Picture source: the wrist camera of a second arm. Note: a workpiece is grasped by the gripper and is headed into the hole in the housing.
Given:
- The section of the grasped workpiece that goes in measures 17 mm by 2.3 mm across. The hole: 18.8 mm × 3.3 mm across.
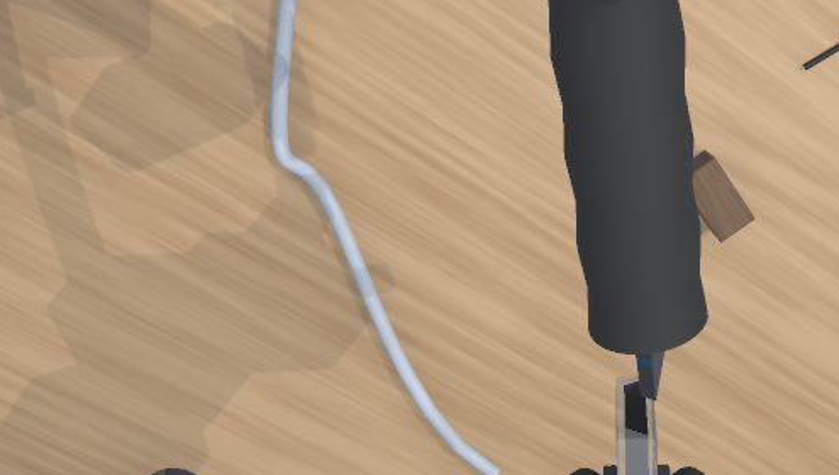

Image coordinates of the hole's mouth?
(635, 405)

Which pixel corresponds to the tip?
(653, 372)

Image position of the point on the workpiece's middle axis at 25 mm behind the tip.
(636, 210)

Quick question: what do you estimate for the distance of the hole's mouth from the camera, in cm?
13.1 cm

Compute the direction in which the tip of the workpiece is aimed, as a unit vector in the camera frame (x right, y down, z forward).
[0.12, 0.92, 0.38]

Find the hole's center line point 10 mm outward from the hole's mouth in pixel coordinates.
(634, 343)

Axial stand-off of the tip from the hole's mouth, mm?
6.3 mm

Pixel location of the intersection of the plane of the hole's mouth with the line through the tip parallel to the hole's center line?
(654, 411)

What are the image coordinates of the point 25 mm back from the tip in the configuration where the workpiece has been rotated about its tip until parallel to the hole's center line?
(652, 204)

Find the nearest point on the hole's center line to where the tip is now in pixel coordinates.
(634, 367)

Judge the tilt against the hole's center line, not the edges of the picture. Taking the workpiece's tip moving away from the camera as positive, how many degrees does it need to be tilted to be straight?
-6°

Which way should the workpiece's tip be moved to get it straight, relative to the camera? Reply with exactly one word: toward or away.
toward

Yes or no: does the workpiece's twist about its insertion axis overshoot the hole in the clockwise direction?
Yes

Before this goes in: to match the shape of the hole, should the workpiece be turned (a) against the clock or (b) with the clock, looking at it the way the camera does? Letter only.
a

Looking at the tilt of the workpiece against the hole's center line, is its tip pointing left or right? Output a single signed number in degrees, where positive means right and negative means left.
5

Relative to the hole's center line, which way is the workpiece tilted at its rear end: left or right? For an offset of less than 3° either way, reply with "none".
Left

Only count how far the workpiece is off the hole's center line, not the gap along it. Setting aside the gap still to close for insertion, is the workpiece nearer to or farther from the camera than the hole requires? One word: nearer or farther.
nearer
